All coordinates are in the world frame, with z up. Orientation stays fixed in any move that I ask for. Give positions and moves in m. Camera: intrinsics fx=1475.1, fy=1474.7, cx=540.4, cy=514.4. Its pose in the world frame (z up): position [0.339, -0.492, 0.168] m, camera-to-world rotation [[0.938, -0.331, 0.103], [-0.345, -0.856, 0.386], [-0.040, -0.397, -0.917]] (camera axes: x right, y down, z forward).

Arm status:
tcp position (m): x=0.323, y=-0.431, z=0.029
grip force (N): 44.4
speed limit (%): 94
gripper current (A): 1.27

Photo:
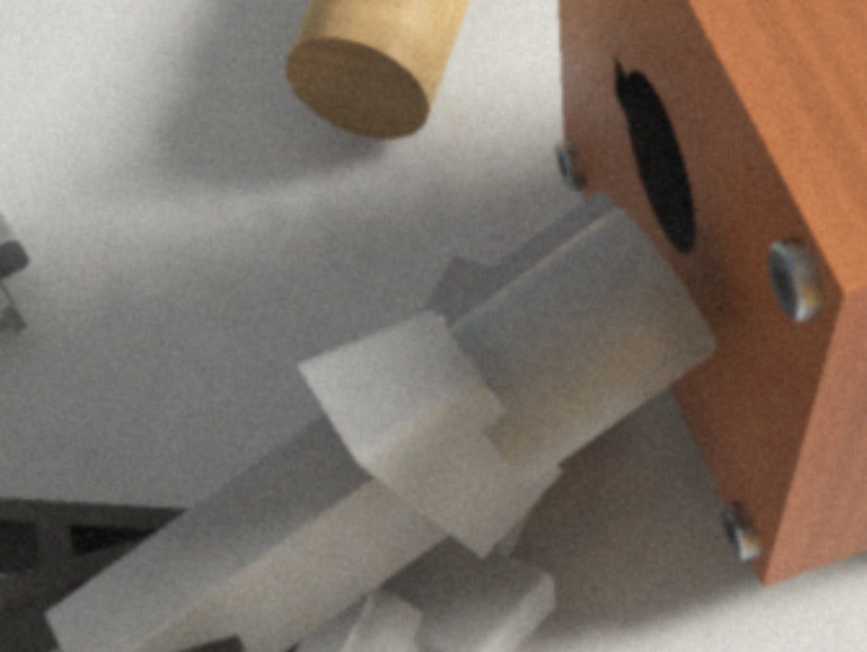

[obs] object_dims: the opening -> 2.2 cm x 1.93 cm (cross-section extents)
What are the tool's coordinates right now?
x=0.323, y=-0.431, z=0.029

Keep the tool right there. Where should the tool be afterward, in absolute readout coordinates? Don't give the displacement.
x=0.323, y=-0.431, z=0.029

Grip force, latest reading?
44.4 N
